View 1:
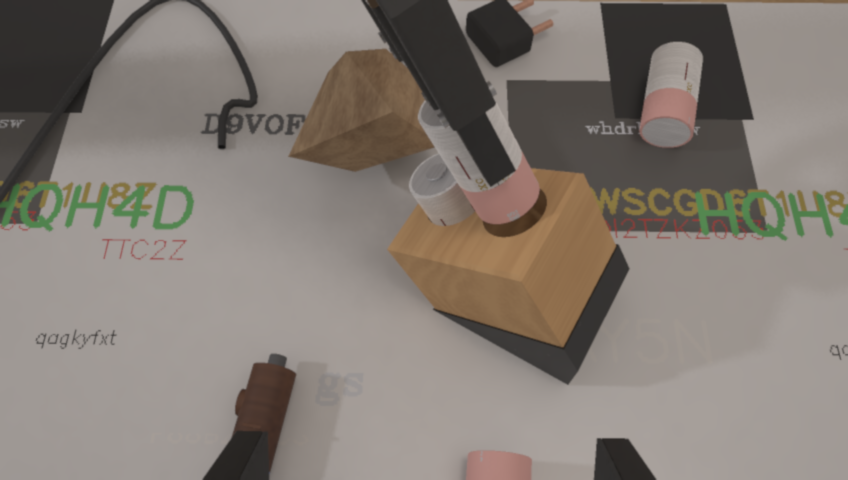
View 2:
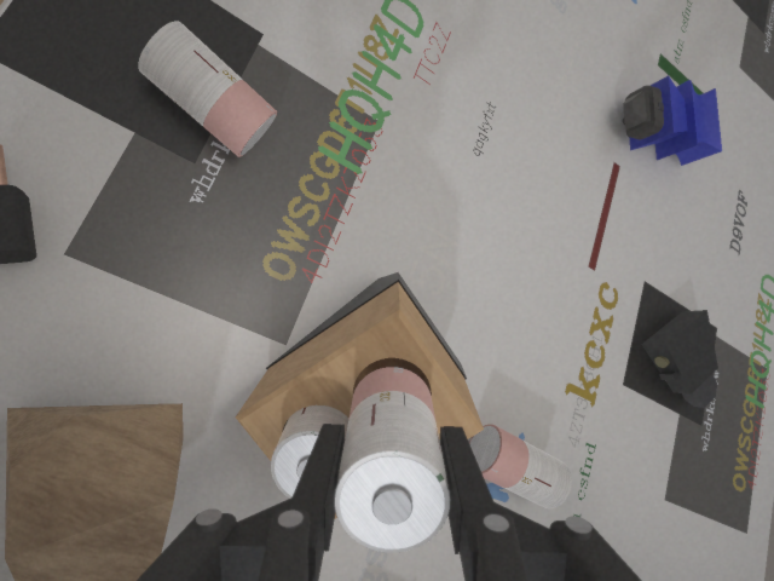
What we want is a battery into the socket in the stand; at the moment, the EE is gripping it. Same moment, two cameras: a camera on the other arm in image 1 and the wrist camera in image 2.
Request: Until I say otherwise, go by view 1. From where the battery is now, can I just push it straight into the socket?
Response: Yes. It's lined up and straight, so slide it straight in.
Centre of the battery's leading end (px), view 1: (507, 198)
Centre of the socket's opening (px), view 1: (514, 210)
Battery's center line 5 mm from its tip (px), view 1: (502, 189)
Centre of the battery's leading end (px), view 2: (392, 404)
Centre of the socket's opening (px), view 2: (392, 395)
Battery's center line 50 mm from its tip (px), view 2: (392, 503)
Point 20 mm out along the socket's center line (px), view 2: (392, 423)
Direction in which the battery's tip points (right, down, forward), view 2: [0.01, -0.21, 0.98]
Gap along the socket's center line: 7.0 mm
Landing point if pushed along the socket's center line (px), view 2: (392, 395)
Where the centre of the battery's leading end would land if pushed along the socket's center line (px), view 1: (514, 210)
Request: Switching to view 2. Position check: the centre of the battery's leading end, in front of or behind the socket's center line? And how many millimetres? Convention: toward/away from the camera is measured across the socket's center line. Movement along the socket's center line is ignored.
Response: In front, 0.1 mm
